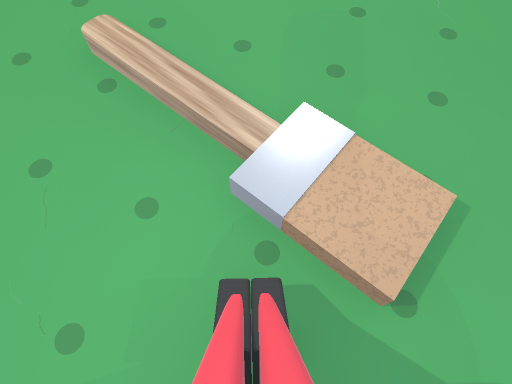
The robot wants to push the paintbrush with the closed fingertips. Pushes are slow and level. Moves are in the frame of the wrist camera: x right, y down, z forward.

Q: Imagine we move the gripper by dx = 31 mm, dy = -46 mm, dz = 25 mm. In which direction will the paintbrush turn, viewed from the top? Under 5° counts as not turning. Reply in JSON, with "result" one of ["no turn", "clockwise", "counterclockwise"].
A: {"result": "counterclockwise"}
